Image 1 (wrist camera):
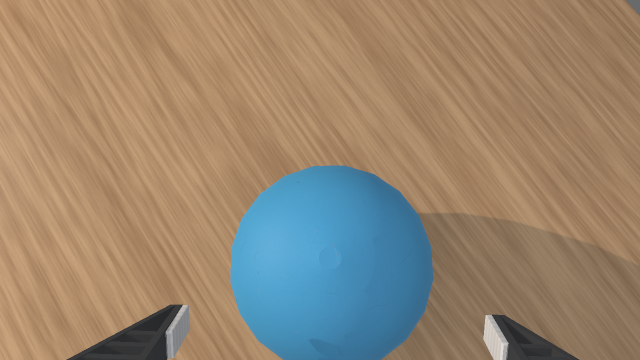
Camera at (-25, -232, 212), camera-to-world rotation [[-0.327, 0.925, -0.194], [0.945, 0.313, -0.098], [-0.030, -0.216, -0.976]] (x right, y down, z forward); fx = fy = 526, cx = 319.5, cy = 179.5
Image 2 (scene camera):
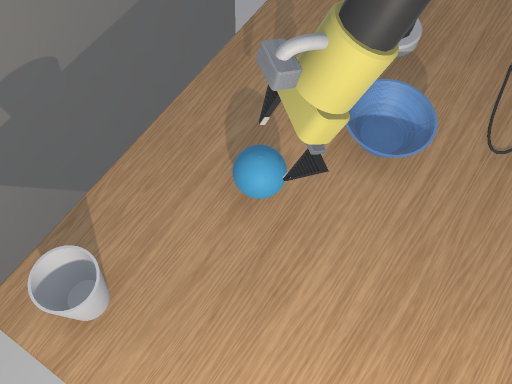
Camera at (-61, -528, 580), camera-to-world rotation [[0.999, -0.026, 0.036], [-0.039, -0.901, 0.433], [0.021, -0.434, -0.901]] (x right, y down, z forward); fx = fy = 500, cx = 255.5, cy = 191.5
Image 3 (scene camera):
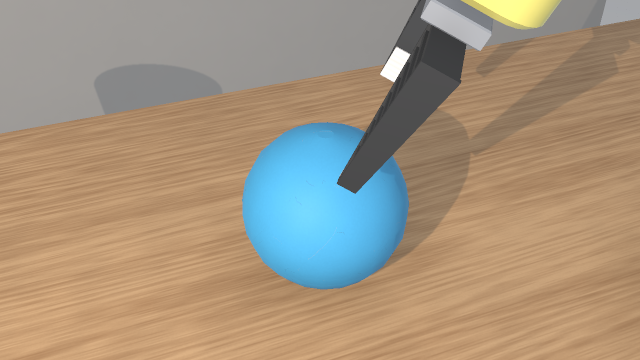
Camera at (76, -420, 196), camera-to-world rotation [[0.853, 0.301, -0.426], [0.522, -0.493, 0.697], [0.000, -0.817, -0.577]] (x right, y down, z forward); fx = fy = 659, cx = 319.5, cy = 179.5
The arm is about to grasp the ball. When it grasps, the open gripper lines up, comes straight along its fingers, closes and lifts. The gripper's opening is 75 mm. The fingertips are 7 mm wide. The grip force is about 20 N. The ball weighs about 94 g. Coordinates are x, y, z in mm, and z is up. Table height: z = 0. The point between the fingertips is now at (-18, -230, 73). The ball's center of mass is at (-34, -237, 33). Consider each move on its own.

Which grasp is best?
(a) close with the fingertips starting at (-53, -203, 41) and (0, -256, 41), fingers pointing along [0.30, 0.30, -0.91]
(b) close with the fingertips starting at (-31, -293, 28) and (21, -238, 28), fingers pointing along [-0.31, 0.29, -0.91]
(a)

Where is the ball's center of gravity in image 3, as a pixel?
(325, 205)

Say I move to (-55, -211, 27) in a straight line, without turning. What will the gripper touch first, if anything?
The ball
